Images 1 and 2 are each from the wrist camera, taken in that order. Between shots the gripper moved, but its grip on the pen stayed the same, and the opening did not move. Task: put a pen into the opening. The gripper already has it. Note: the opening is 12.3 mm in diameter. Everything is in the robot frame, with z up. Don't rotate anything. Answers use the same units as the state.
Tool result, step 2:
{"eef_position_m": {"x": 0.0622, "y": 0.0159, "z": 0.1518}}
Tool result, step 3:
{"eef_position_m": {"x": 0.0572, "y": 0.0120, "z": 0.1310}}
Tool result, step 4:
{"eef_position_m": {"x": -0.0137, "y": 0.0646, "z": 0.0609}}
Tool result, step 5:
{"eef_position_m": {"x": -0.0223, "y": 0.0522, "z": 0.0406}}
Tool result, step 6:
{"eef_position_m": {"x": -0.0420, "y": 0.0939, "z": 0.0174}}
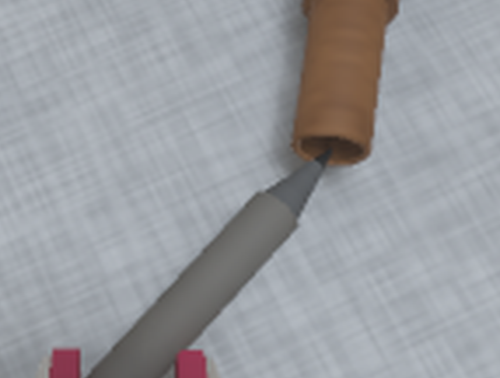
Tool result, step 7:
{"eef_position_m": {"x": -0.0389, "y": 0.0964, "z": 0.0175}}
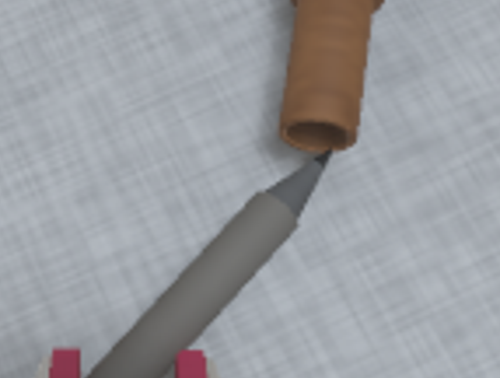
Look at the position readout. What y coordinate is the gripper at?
0.0964 m
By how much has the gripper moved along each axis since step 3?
{"x": -0.0961, "y": 0.0844, "z": -0.1135}
